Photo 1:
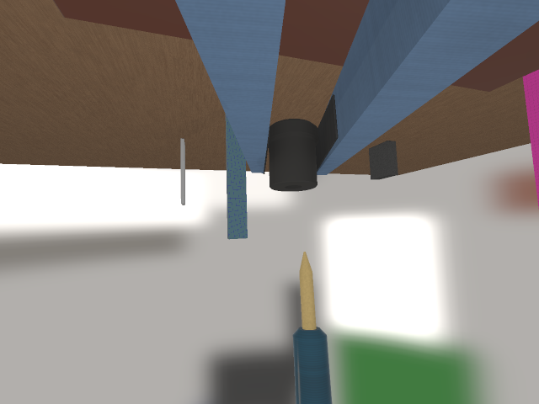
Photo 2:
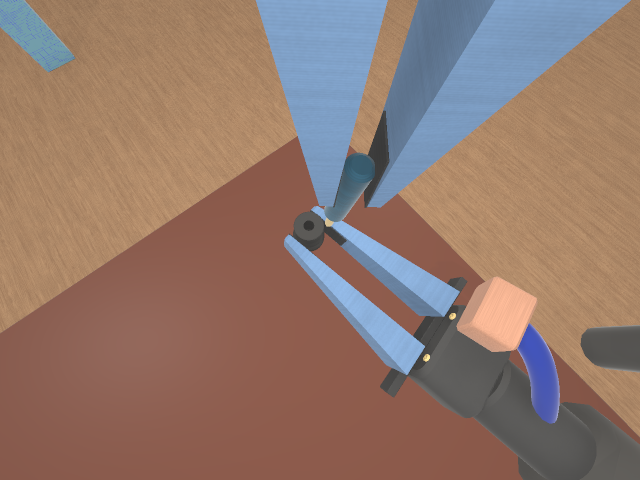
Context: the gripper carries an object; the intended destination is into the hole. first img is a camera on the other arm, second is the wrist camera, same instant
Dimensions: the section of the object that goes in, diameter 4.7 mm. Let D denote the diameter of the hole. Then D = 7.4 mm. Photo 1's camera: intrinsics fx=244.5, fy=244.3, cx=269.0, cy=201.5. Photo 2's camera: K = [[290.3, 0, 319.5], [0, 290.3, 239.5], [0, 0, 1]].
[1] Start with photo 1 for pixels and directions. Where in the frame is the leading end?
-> [304, 251]

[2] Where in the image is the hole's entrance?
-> [293, 187]

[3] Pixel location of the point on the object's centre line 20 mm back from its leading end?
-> [308, 312]

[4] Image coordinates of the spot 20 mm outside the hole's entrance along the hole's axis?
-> [294, 233]

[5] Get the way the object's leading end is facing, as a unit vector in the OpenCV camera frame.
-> [-0.02, -0.96, 0.27]

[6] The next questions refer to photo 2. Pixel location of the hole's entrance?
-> [308, 225]

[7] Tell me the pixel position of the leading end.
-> [326, 225]

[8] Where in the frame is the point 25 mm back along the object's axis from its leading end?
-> [334, 212]

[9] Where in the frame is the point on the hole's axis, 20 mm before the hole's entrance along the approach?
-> [309, 214]

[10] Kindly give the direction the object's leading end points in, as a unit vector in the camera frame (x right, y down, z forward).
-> [-0.13, 0.22, 0.97]

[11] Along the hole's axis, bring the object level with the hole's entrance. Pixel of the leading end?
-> [324, 239]

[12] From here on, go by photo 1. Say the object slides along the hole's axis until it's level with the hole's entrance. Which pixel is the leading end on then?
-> [301, 178]

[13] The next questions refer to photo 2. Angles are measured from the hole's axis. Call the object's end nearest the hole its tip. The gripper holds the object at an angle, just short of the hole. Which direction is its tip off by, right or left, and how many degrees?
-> Left, 5 degrees

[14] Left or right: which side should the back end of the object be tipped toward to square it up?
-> Left

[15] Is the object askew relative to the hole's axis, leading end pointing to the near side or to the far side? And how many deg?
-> 3° to the far side

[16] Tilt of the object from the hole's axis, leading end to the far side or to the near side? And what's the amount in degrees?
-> 3° to the far side

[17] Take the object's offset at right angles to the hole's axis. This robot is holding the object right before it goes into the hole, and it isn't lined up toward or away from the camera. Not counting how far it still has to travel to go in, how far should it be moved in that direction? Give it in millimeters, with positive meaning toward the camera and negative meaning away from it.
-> -8.6 mm

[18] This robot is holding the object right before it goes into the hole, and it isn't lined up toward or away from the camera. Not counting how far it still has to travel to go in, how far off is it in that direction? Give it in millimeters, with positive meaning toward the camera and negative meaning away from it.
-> +8.6 mm

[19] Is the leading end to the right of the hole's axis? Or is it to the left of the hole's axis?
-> Right

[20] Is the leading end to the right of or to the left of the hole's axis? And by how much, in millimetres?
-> 11.2 mm right
